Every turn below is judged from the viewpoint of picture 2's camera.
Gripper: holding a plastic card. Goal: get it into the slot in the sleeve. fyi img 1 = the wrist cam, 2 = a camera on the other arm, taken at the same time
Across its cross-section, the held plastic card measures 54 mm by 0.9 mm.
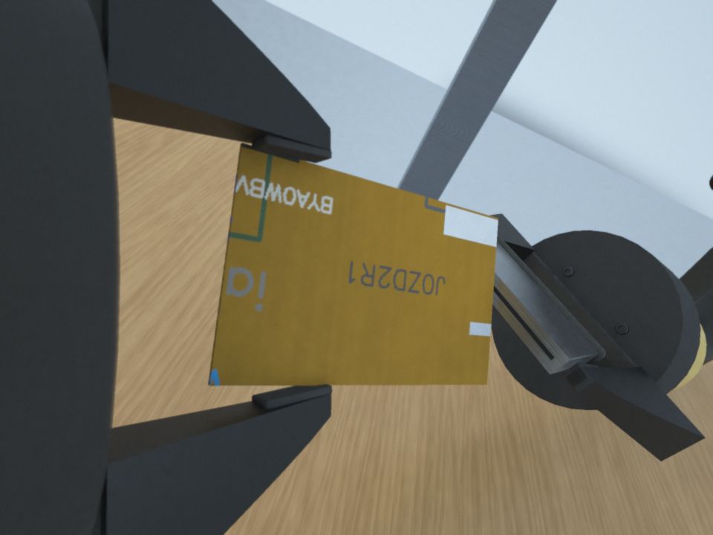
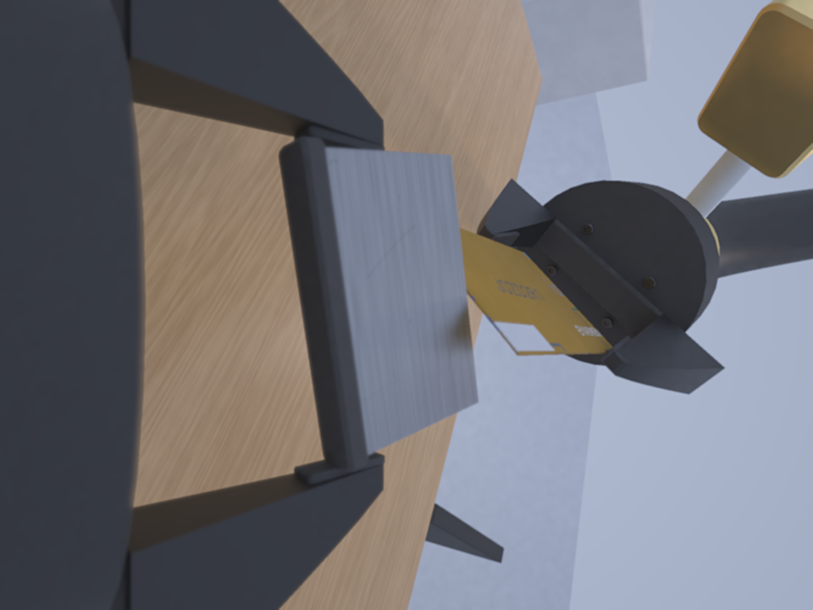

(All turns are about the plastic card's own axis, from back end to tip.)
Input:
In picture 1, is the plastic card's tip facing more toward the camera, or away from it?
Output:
Away
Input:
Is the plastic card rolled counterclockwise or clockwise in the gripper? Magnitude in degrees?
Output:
2° clockwise
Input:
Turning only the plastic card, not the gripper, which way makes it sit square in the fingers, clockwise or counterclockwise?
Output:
Counterclockwise
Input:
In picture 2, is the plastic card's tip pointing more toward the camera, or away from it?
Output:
Toward
